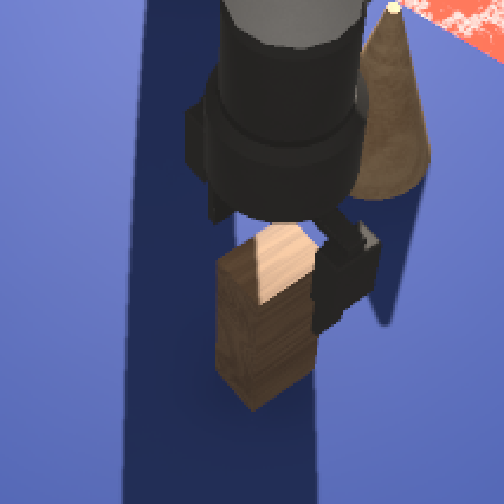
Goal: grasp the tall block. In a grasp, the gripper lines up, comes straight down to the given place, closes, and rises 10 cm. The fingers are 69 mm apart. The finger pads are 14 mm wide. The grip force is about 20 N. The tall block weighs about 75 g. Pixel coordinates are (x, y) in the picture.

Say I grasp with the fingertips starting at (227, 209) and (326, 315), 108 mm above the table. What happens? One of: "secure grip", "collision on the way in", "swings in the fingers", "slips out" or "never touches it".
never touches it
